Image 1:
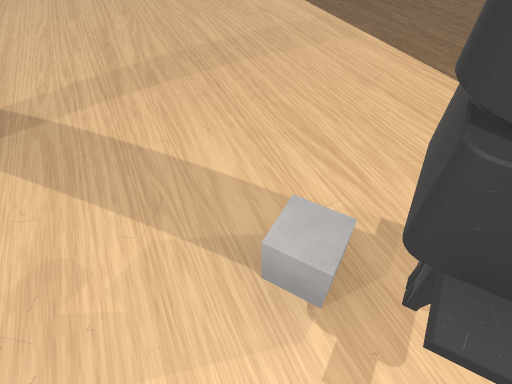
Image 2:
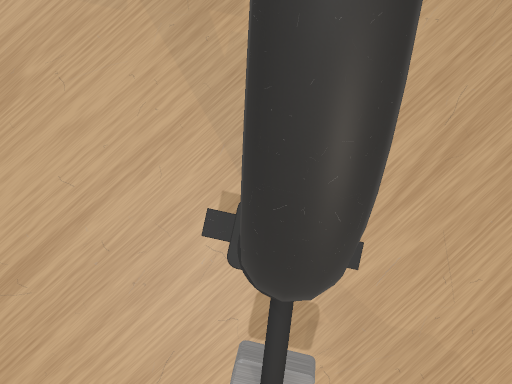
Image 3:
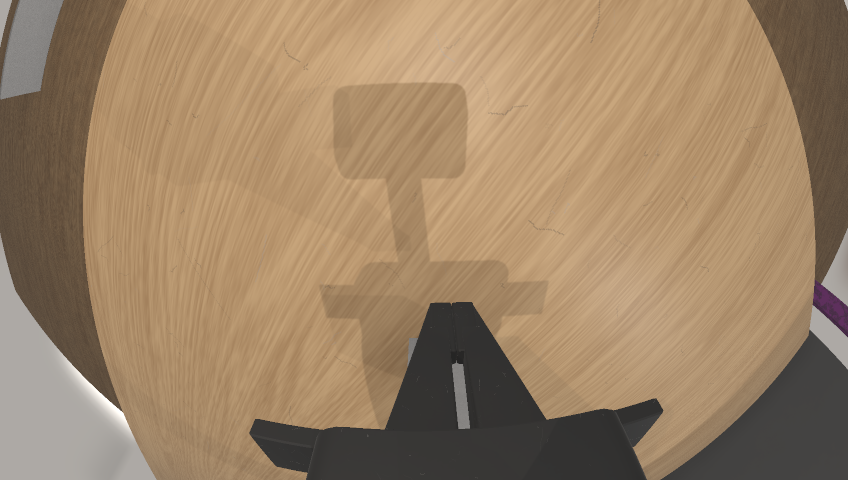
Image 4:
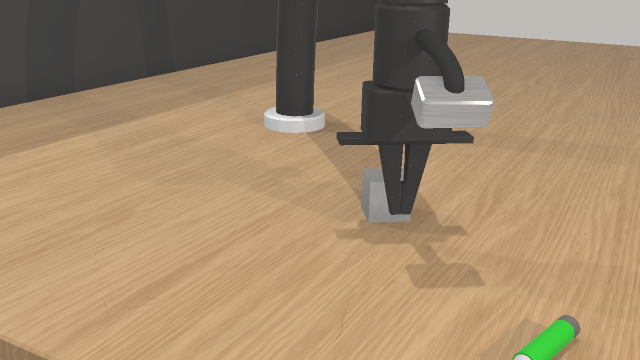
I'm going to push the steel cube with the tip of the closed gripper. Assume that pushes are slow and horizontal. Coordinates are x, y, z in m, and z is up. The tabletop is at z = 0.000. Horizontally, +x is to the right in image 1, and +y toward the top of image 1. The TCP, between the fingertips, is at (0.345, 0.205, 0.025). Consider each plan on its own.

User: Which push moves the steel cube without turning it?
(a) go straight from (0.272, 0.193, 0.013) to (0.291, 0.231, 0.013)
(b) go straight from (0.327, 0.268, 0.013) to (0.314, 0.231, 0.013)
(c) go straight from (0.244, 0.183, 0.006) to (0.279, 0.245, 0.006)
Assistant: (a)

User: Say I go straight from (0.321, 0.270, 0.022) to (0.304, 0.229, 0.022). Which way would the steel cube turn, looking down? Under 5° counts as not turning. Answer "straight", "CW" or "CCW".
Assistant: CW

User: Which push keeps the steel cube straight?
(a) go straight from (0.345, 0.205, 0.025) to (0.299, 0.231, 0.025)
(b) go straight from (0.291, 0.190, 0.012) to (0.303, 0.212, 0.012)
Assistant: (a)

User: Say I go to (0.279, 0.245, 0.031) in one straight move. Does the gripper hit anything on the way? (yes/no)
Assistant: yes

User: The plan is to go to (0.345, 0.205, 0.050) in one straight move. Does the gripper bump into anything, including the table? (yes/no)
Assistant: no
